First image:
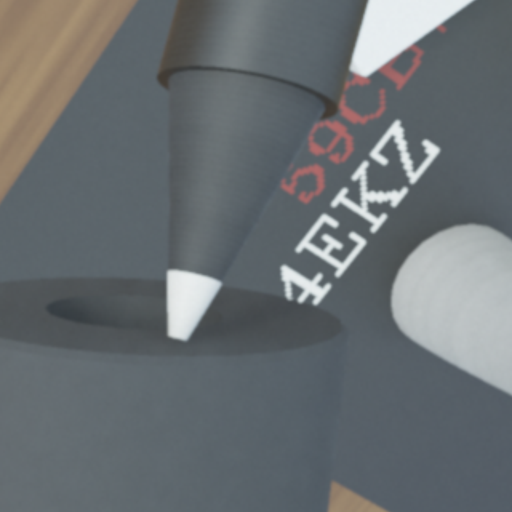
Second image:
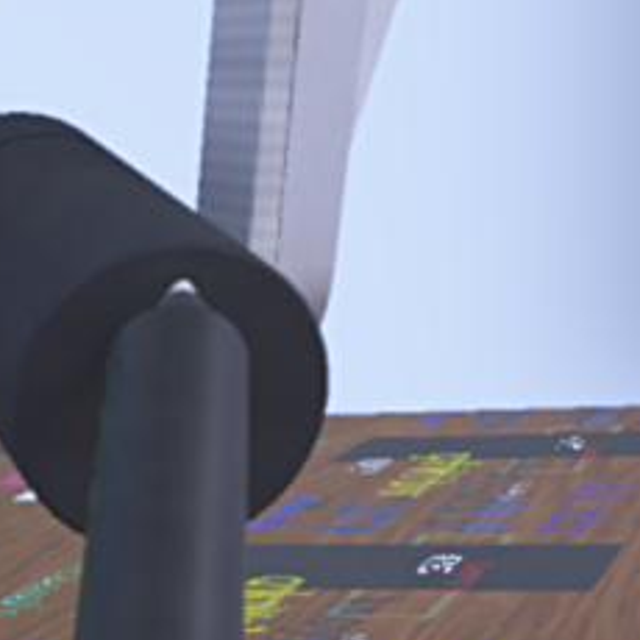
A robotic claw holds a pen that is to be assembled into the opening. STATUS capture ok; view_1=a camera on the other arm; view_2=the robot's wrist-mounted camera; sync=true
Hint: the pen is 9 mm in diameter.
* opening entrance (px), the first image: [132, 311]
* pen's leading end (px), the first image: [177, 338]
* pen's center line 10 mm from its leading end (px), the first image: [230, 147]
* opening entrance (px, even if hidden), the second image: [170, 401]
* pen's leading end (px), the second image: [183, 287]
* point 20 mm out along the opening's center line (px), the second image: [250, 485]
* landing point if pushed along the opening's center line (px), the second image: [181, 286]
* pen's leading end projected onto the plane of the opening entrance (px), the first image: [177, 343]

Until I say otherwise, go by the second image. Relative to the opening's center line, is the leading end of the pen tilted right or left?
right

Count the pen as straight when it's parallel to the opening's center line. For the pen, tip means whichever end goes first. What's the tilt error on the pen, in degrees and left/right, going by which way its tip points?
15° right

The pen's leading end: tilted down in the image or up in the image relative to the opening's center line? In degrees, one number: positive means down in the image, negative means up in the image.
-12

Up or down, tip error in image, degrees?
Up 12°

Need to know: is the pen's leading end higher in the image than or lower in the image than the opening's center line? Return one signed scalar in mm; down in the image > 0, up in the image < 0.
-8.3

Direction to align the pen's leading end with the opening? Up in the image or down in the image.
down

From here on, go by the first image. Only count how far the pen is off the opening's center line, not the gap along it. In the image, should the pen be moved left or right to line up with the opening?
Left

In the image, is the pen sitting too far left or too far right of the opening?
Right

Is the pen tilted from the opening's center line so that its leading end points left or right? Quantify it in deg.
11° left
